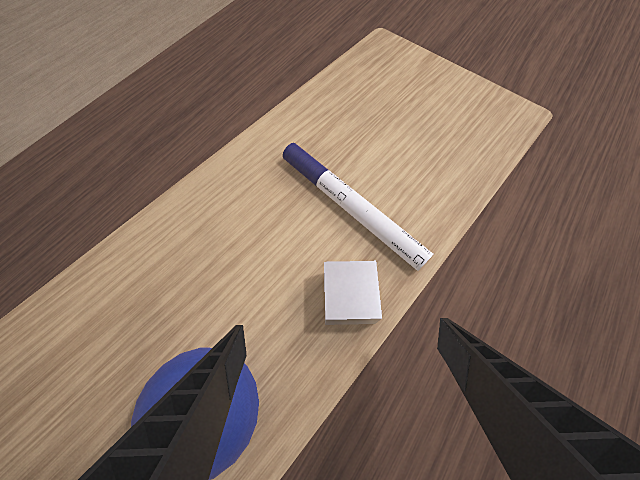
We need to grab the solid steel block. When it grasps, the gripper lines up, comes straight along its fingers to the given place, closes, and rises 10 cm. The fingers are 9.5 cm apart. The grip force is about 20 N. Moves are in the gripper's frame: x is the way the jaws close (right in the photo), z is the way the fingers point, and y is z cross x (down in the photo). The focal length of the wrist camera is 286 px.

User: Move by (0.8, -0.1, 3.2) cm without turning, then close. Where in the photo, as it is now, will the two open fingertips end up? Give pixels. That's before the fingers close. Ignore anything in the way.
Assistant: (270, 305) and (429, 300)

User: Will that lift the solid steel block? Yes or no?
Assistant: Yes

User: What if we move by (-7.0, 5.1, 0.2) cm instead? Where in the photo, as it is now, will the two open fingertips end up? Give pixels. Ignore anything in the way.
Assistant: (127, 423) and (301, 417)

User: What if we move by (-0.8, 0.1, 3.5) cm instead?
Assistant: (245, 306) and (400, 301)
